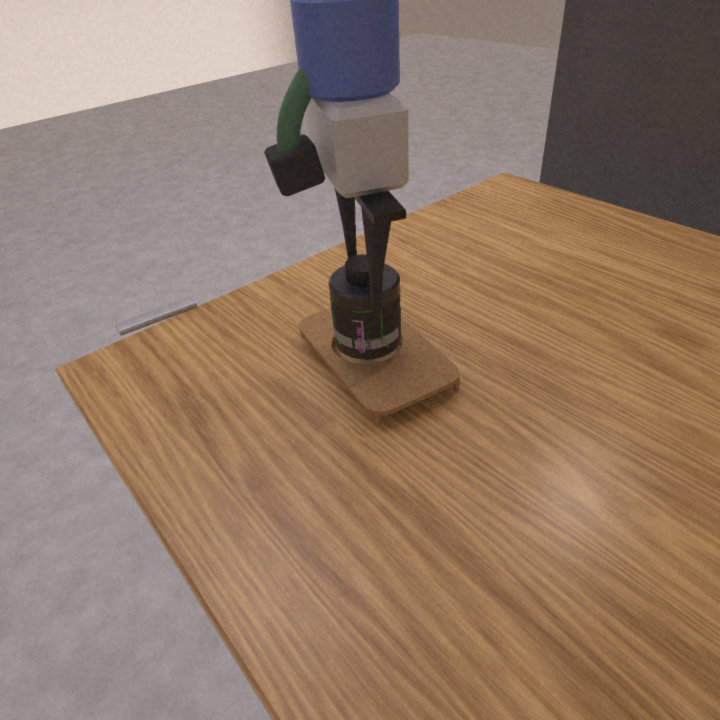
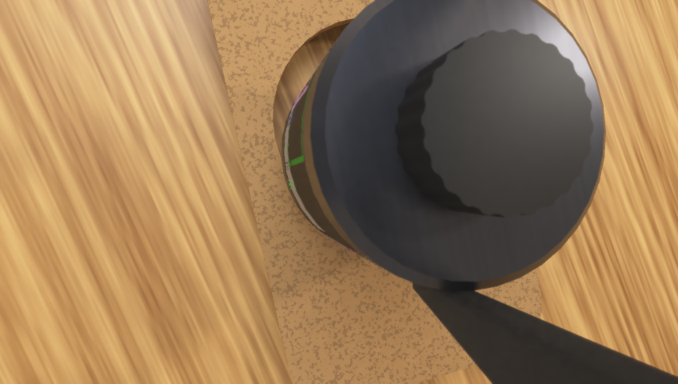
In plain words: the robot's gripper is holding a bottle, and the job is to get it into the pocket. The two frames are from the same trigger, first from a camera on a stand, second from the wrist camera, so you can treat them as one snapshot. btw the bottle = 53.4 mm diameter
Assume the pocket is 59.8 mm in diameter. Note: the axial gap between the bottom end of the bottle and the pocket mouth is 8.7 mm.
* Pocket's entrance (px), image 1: [366, 341]
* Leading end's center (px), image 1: [368, 340]
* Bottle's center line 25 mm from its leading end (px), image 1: [366, 314]
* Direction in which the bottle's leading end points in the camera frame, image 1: [0.06, 0.77, 0.63]
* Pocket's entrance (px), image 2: [374, 119]
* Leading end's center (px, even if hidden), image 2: [376, 153]
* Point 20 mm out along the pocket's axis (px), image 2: [395, 109]
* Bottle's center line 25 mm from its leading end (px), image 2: [406, 147]
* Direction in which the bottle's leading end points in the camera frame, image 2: [-0.20, -0.02, 0.98]
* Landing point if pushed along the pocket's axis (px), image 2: [369, 155]
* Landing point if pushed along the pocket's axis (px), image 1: [368, 348]
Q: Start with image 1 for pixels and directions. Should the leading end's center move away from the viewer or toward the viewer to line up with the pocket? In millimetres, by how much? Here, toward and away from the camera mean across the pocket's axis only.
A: 10.8 mm away
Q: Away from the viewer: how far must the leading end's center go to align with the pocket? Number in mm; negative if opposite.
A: 10.8
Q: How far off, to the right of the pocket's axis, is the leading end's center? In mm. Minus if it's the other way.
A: 1.1
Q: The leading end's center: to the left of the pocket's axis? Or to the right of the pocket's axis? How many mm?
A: 1.1 mm right
